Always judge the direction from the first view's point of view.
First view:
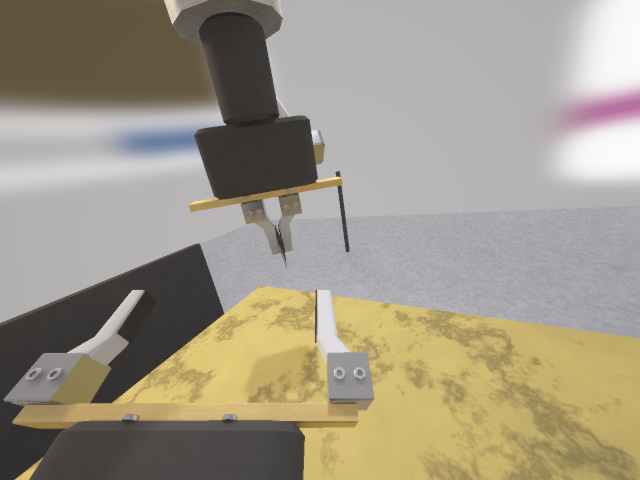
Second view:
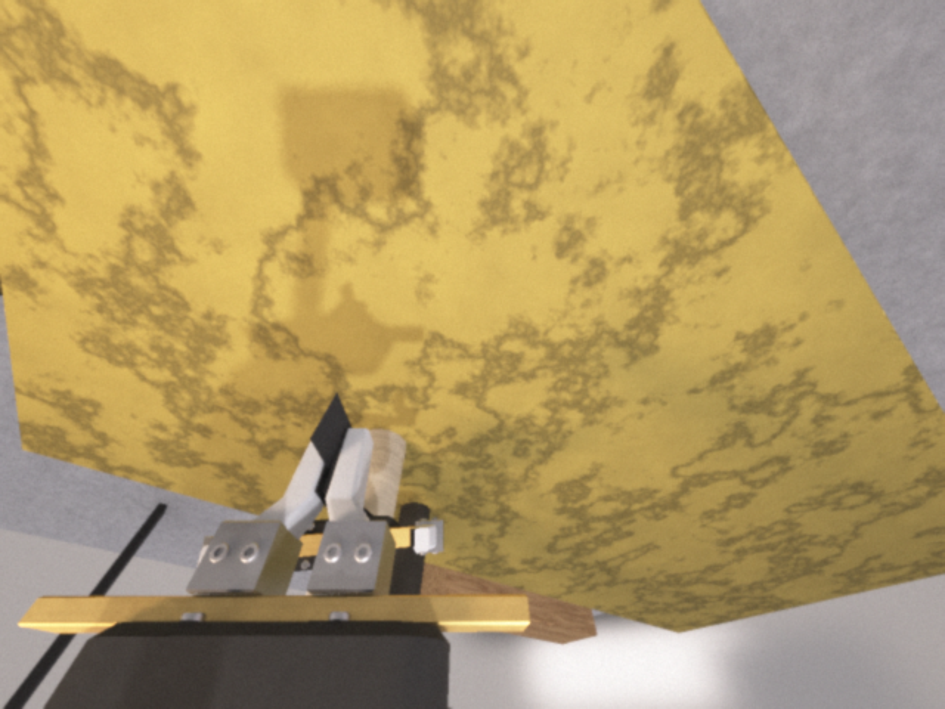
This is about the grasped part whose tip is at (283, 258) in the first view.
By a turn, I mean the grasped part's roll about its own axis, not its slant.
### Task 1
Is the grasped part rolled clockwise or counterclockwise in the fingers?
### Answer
Counterclockwise
